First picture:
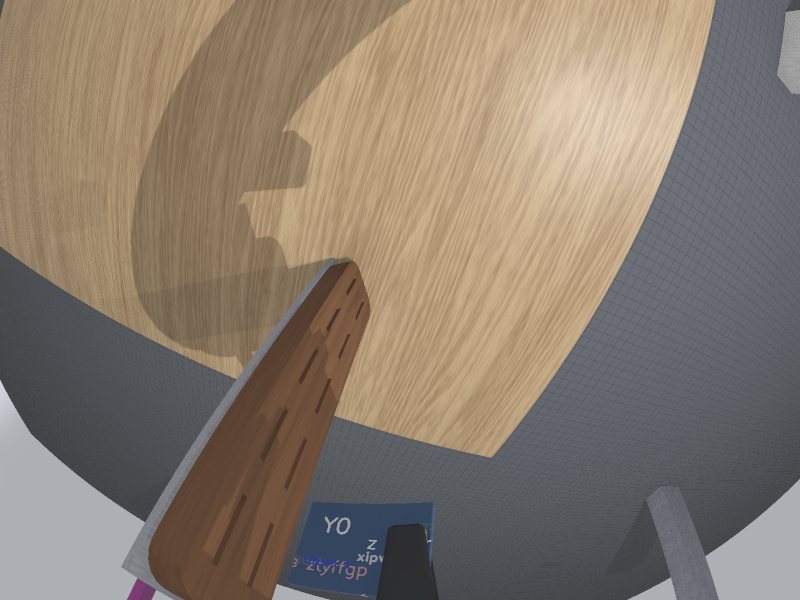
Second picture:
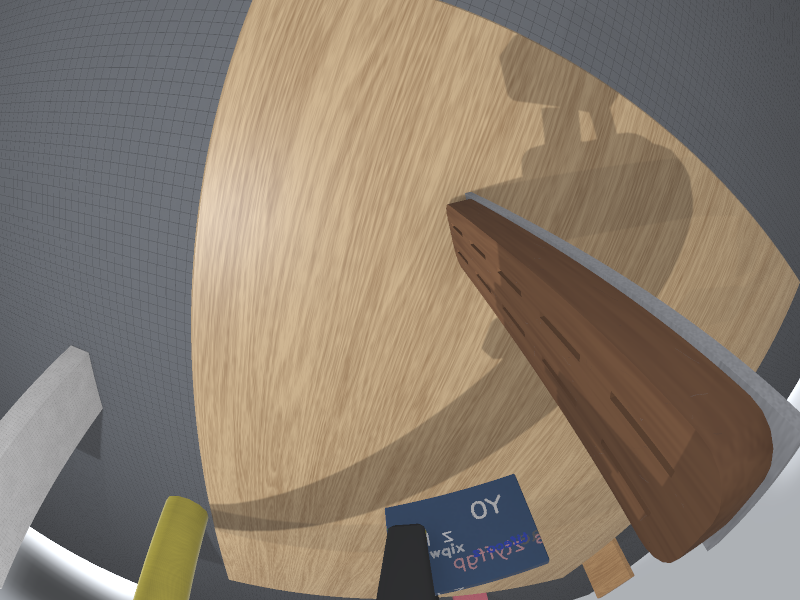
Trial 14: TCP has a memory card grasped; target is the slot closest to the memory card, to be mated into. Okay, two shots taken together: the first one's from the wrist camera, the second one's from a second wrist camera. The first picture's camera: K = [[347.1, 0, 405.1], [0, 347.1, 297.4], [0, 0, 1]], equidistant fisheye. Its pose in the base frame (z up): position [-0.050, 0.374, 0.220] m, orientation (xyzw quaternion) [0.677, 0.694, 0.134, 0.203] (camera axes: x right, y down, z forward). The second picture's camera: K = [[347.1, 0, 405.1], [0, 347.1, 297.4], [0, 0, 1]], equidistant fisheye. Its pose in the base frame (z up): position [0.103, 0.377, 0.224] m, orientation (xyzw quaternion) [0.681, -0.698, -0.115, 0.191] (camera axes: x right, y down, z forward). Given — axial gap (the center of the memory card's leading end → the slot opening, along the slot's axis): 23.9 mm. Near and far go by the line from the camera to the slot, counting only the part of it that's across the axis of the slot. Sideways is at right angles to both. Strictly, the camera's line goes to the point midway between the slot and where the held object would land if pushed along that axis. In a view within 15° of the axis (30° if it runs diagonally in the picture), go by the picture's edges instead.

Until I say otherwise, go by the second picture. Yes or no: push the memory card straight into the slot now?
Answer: Yes. It's lined up and straight, so push it straight in.
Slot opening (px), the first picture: (229, 529)
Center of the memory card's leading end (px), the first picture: (301, 542)
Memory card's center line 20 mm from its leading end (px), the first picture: (378, 548)
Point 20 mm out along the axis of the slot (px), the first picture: (288, 540)
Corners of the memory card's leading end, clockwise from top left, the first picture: (312, 501), (315, 505), (291, 585), (286, 582)
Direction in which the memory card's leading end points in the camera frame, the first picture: [-0.96, 0.17, 0.20]
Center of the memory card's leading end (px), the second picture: (531, 516)
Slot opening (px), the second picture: (624, 476)
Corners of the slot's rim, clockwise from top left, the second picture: (602, 438), (651, 512), (648, 517), (600, 443)
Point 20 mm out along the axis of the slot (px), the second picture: (548, 510)
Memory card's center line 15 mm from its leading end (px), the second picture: (465, 536)
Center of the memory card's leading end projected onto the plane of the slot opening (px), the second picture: (624, 475)
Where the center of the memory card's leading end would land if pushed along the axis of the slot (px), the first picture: (230, 529)
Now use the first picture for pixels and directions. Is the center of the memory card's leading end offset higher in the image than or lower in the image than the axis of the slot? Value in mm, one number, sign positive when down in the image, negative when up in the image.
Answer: 0
